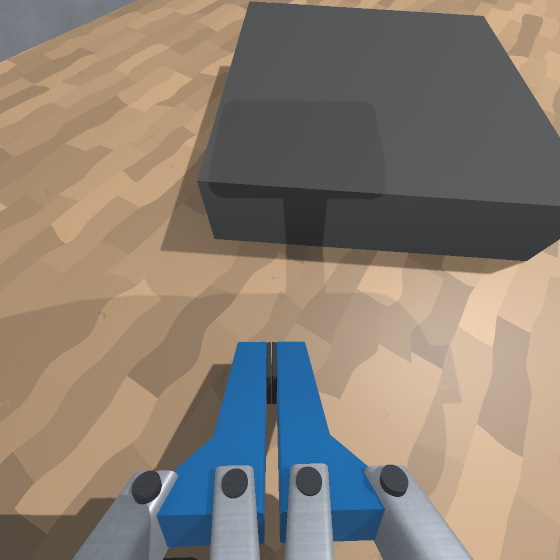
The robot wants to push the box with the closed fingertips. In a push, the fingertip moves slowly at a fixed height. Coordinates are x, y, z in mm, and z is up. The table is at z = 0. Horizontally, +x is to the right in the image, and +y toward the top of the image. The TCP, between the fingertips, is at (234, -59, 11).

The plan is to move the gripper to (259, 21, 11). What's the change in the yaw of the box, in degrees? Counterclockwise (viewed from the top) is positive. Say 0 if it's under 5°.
0

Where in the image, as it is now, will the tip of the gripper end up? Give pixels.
(328, 179)

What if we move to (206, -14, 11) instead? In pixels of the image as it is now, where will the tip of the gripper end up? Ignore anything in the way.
(201, 240)
